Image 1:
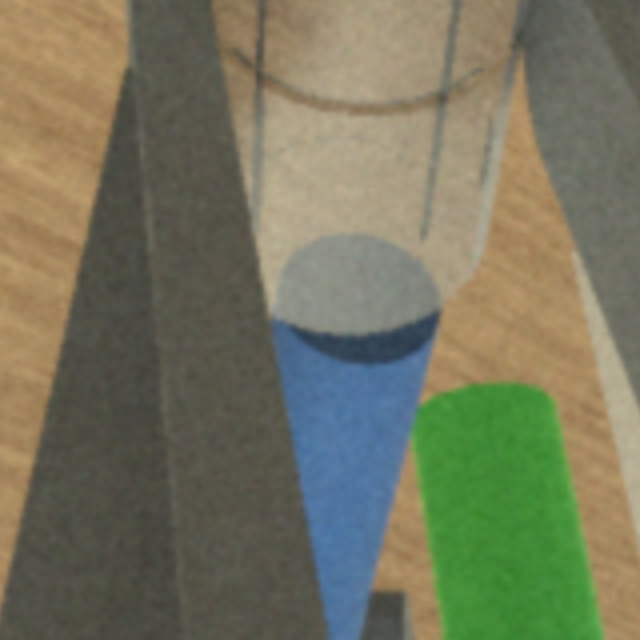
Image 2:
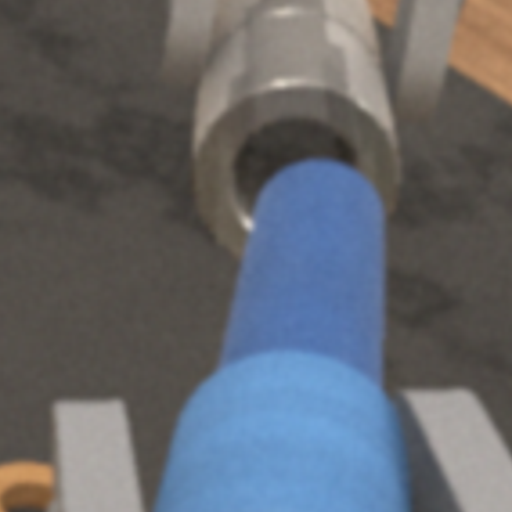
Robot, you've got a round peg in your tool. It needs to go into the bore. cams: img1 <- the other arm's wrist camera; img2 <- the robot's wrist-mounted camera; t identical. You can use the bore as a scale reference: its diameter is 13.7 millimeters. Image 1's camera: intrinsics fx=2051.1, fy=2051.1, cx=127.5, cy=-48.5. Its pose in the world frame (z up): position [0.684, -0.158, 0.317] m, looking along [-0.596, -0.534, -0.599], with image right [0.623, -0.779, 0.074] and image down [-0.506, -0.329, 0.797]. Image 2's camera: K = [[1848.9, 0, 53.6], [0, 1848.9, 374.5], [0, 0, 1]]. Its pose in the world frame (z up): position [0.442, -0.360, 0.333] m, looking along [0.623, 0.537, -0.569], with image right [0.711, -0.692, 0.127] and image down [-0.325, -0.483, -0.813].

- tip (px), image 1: [359, 297]
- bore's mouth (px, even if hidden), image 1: [339, 212]
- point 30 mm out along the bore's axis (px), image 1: [320, 418]
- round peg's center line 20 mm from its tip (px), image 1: [328, 442]
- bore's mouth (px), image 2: [295, 180]
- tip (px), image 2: [318, 223]
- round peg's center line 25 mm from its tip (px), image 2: [308, 309]
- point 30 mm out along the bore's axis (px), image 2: [301, 298]
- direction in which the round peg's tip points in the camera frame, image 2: [0.17, -0.38, 0.91]
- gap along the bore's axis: 11.4 mm
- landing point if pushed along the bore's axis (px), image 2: [315, 182]
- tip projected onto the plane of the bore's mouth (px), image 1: [368, 212]

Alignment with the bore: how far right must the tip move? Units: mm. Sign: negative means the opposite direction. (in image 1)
-2.1

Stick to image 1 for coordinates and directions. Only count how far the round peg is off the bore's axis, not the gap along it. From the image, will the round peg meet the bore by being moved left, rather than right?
Yes

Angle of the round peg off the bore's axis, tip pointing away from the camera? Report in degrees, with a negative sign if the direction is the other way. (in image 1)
5
